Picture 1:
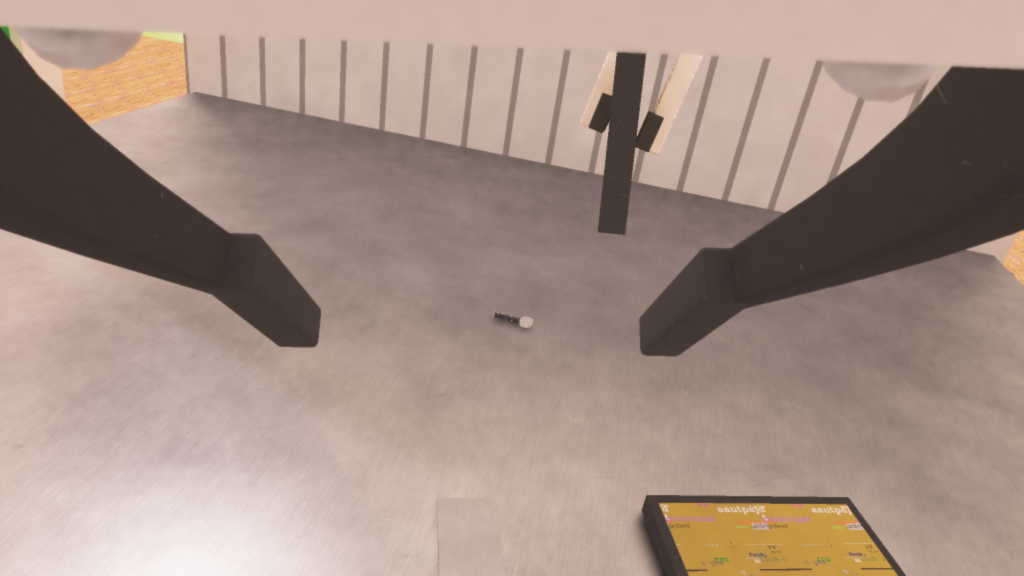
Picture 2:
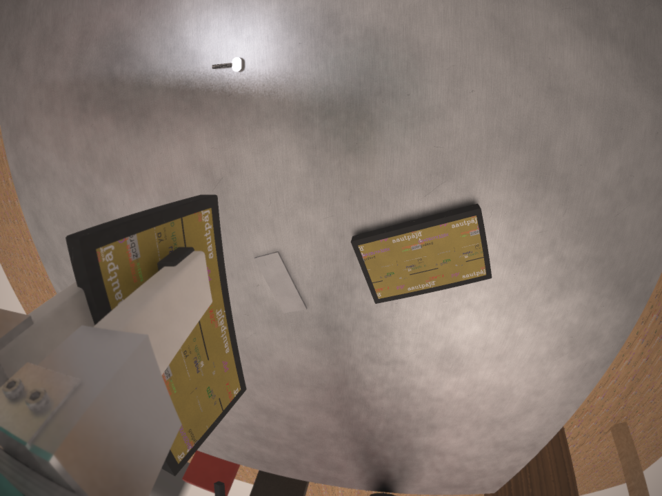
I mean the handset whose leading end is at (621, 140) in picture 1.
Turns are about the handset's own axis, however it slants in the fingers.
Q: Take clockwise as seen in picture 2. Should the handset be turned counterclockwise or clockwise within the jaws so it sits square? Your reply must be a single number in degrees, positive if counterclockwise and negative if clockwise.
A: 17
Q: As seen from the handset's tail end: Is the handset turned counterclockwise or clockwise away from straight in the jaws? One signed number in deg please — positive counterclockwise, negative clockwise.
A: -17
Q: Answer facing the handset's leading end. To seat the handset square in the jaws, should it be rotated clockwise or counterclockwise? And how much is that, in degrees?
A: clockwise, 17°
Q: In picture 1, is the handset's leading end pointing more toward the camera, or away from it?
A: toward
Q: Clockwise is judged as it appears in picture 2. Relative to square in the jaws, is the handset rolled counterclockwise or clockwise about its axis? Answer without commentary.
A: clockwise
